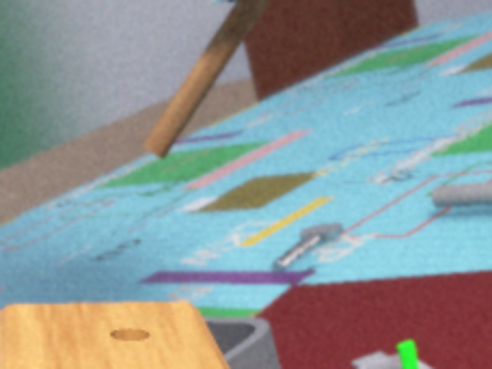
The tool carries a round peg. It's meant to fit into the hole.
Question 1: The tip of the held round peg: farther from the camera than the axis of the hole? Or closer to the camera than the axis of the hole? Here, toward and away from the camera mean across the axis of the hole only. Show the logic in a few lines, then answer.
Tip at x=154, y=150, hole at x=130, y=334
Gap along the axis ≈ 11.6 mm
Pushed straight in, it lands at x=153, y=217
Its miss has a component of 113.6 px farther from the camera
Scale that way ≈ 1.72 px/mm
Offset = 113.6 / 1.72 = 66.0 mm
So: farther
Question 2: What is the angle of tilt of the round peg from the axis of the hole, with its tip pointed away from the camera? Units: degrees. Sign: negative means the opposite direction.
13
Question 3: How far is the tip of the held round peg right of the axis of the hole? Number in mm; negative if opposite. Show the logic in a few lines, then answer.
Tip at x=154, y=150, hole at x=130, y=334
Gap along the axis ≈ 11.6 mm
Pushed straight in, it lands at x=153, y=217
Its miss has a component of 20.1 px right
Scale that way ≈ 6.81 px/mm
Offset = 20.1 / 6.81 = 3.0 mm
So: 3.0
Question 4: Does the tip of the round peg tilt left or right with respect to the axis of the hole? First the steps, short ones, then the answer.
Tip at x=154, y=150
20 mm back along its center line: x=220, y=50
If it were straight, that would be at x=157, y=27
The difference has a component of 63.3 px right
At about 6.14 px/mm, that's 63.3 / 6.14 = 10.3 mm
Its back end leans asin(10.3 / 20) = 31° that way, so its tip points left
So: left
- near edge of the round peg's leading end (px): x=153, y=154
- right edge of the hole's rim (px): x=150, y=335
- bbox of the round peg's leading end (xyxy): [143, 142, 165, 158]
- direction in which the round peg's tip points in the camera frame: [-0.50, 0.70, 0.51]
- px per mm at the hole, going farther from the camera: 2.6
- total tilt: 33°
